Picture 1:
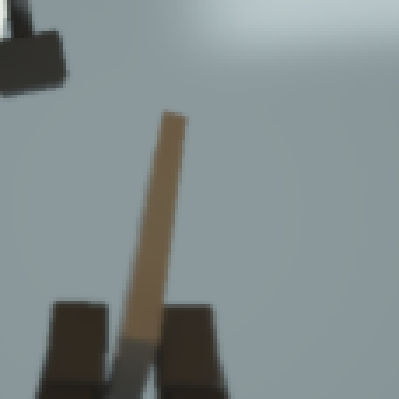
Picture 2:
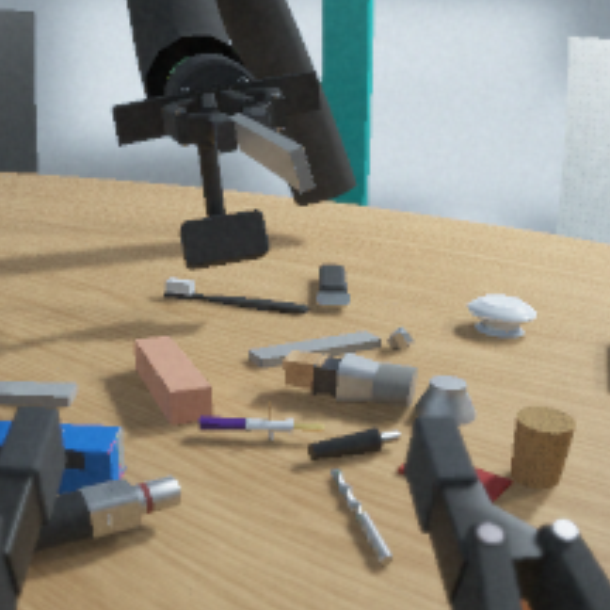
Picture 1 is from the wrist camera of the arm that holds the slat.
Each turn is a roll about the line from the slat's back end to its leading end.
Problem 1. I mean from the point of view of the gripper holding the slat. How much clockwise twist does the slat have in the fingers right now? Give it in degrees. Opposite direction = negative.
+10
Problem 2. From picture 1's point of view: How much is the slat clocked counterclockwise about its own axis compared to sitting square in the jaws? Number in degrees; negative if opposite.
-10
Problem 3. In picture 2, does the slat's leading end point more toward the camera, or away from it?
toward
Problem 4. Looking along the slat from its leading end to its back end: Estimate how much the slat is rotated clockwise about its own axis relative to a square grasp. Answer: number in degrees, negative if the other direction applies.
-10
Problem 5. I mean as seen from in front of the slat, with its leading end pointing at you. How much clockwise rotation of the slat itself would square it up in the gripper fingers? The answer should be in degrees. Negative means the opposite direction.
+10
